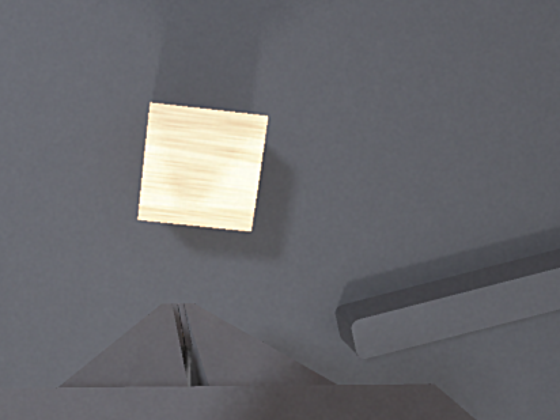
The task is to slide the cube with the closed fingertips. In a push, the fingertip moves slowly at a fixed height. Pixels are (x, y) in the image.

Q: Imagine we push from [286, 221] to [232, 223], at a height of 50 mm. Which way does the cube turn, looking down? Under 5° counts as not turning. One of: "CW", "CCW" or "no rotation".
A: CW
